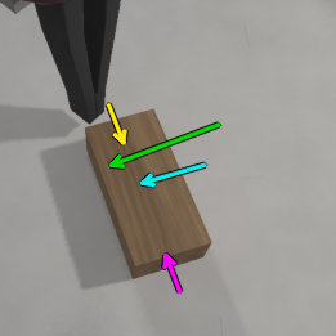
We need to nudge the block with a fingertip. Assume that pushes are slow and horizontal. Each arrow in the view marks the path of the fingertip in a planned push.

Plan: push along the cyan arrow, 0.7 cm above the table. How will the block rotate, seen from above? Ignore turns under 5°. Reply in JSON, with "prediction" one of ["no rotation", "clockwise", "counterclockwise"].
{"prediction": "counterclockwise"}
